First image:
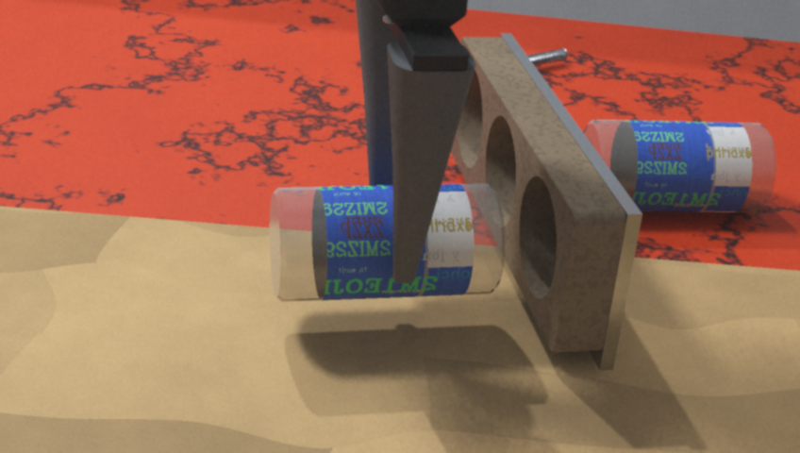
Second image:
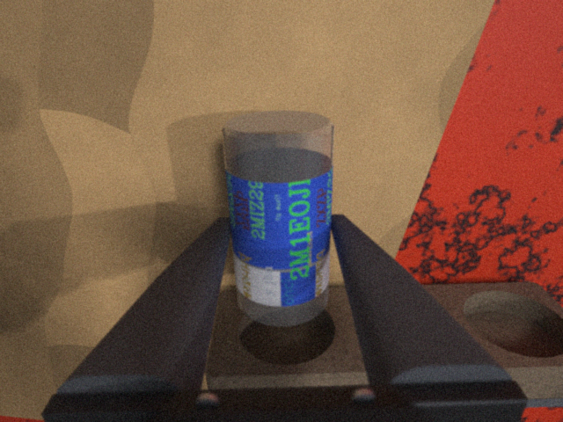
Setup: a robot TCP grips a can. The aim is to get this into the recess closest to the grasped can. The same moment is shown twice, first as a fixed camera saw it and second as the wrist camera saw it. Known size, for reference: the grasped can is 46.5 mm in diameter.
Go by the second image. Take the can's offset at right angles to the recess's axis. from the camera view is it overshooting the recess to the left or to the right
to the left
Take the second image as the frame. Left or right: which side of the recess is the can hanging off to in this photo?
left
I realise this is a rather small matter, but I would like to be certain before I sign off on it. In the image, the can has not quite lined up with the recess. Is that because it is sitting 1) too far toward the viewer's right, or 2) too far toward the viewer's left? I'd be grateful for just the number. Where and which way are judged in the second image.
2
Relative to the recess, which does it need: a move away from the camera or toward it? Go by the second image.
away
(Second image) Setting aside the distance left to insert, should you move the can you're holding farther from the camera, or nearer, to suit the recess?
Farther
